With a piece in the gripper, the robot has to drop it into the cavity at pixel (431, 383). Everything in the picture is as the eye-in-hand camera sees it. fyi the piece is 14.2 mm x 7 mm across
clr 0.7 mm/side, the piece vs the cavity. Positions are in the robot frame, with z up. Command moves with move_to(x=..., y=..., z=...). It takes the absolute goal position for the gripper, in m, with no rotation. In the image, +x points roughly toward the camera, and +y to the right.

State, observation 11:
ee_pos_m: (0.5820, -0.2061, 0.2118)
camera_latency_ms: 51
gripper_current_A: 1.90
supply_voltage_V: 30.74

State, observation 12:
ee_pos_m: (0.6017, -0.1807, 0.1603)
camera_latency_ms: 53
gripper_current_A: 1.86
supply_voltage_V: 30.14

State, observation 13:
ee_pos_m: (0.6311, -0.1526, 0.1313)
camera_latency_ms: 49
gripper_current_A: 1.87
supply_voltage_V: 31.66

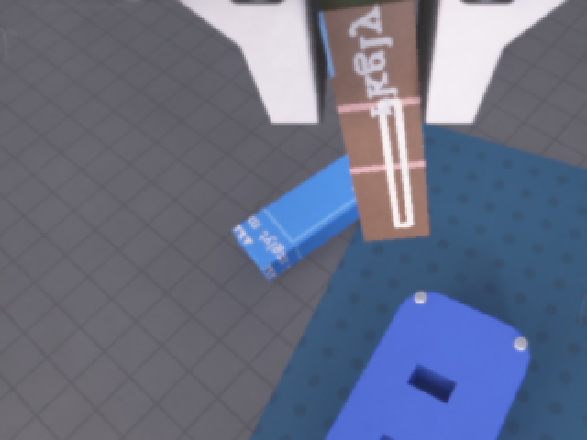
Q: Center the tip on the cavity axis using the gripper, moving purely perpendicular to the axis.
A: move_to(x=0.6460, y=-0.1419, z=0.1313)

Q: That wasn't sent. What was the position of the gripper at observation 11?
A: (0.5820, -0.2061, 0.2118)

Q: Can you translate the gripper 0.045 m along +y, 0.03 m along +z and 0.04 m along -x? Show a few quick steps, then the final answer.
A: Now at (0.6311, -0.1526, 0.1313)
Move by (-0.0400, 0.0450, 0.0300)
x: 0.6311 - 0.0400 = 0.5911
y: -0.1526 + 0.0450 = -0.1076
z: 0.1313 + 0.0300 = 0.1613
Answer: move_to(x=0.5911, y=-0.1076, z=0.1613)
